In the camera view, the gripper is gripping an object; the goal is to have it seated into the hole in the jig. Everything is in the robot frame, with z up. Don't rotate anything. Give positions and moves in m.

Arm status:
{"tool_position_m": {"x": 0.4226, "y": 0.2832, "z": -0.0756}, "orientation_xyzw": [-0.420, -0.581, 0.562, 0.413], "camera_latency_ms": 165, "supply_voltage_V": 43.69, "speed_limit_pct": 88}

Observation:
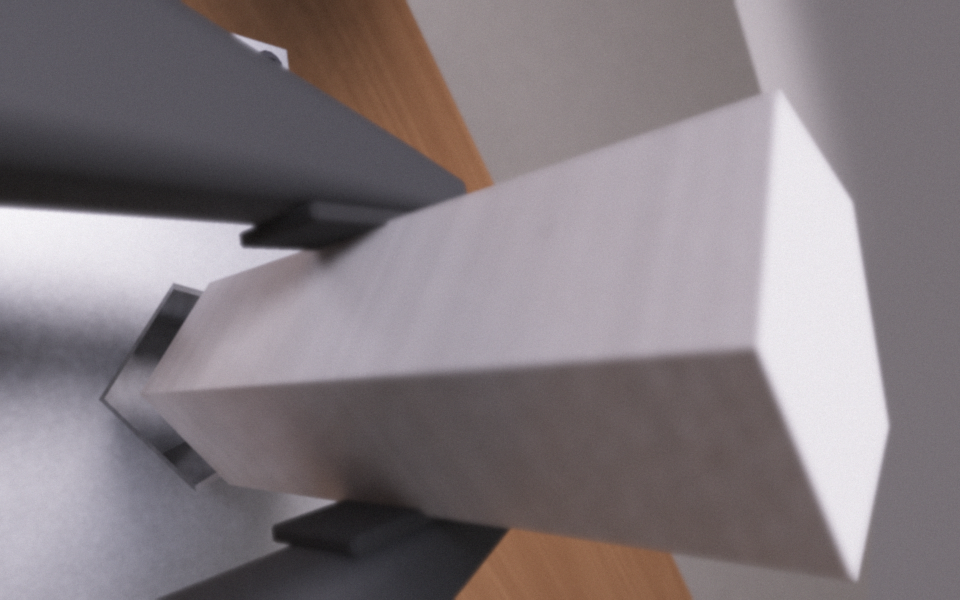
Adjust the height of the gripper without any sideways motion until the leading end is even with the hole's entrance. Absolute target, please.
{"x": 0.4226, "y": 0.2832, "z": -0.0892}
